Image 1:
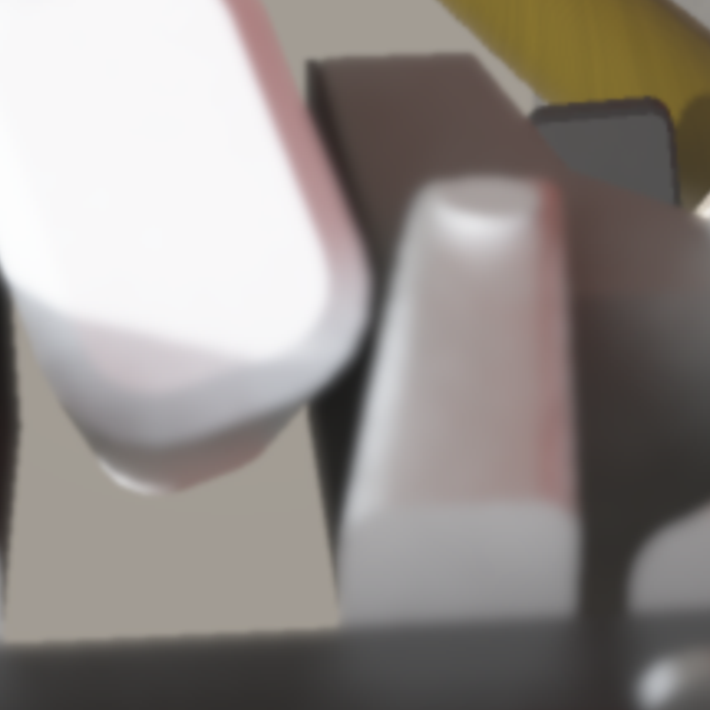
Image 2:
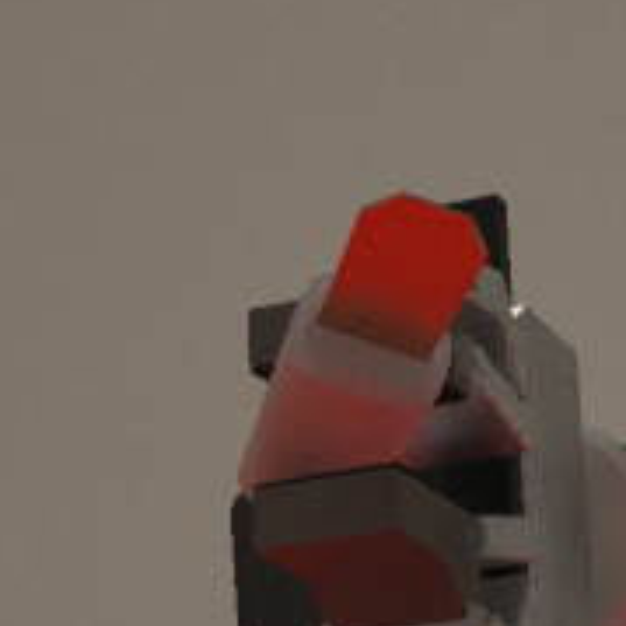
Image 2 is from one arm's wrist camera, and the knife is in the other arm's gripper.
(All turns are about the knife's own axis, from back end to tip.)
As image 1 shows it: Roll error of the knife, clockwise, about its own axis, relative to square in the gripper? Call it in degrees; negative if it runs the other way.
-18

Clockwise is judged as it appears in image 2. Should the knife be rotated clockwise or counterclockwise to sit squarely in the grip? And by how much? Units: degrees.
18° counterclockwise

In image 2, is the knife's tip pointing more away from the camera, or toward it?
Toward
